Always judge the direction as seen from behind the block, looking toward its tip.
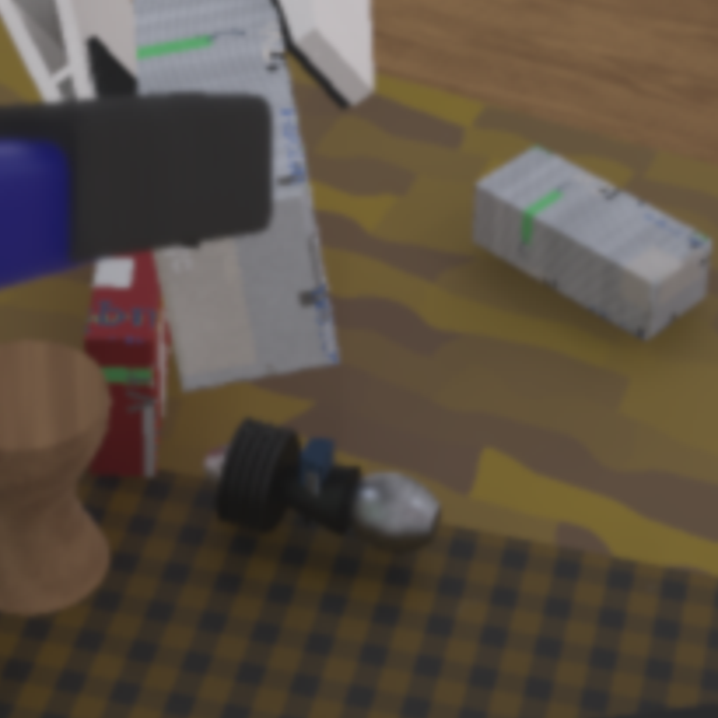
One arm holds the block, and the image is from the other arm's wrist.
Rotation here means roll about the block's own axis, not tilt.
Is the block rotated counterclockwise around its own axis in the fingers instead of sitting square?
yes
